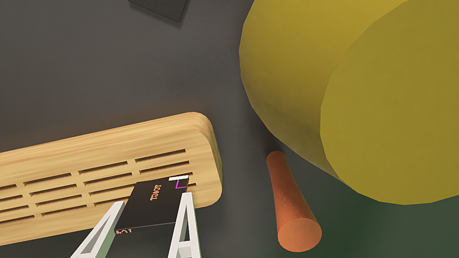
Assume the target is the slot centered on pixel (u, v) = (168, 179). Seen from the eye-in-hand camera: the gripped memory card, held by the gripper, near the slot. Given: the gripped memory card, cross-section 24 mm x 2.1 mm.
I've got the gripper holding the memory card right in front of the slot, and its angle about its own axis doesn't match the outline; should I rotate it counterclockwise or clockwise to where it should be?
Rotate it 4.2° counterclockwise.
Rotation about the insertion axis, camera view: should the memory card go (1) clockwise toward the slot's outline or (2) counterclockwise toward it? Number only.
2
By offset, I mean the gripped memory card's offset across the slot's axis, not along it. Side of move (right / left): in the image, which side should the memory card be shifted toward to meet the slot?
Right
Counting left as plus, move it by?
-2 mm
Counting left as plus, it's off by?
2 mm
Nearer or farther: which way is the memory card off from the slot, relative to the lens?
Nearer
